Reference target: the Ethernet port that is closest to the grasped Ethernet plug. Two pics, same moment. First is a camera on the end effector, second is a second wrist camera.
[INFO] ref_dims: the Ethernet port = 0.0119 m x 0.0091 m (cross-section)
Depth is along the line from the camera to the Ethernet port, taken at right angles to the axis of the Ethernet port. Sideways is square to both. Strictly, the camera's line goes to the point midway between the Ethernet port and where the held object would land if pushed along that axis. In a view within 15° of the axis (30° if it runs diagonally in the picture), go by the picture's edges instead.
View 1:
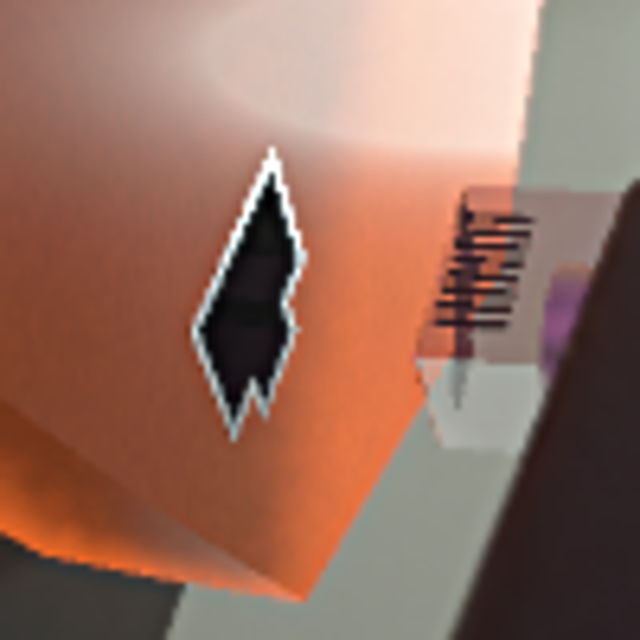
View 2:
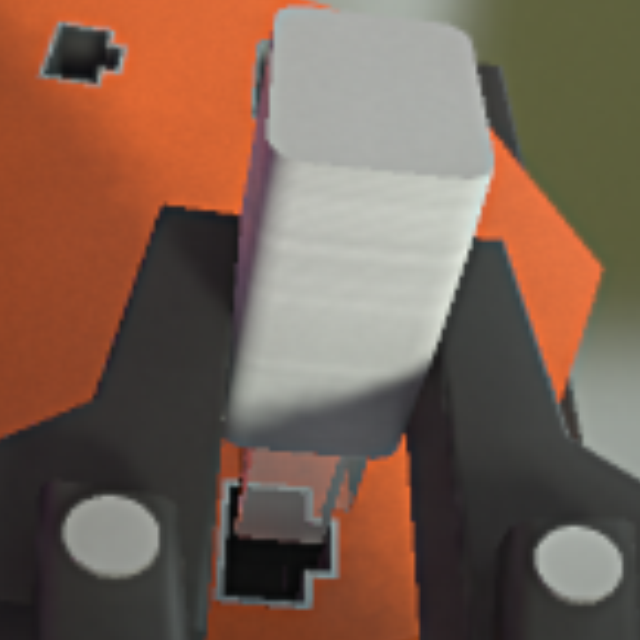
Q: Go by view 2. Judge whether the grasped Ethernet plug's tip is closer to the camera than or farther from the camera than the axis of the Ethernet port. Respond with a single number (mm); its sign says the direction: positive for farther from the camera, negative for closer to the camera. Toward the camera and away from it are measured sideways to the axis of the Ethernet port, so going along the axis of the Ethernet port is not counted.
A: 0.0

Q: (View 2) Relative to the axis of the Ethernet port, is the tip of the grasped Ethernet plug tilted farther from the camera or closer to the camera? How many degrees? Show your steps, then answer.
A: If it were straight, the grasped Ethernet plug would be seen about 34° from end-on
It's seen about 34° from end-on
Its back end leans 34 - 34 = 0°
Final answer: 0 degrees

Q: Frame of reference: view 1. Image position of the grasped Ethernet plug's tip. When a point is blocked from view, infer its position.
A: (449, 312)

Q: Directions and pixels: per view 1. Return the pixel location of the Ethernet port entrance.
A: (251, 293)

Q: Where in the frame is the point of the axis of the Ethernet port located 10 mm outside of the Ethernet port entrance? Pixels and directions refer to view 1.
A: (444, 312)

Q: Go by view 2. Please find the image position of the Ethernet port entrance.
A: (265, 543)

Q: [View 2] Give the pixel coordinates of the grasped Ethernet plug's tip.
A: (280, 483)

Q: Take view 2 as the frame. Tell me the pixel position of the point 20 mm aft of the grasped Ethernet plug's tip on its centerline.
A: (319, 329)

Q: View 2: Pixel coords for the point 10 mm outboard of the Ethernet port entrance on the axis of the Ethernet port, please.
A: (280, 484)

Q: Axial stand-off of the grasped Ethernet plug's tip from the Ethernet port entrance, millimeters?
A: 10.2 mm

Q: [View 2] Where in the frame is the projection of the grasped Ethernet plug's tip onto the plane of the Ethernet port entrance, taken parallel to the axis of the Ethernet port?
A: (265, 543)

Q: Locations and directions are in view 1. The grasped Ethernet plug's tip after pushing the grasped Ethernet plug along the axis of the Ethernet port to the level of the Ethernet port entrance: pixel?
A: (251, 293)
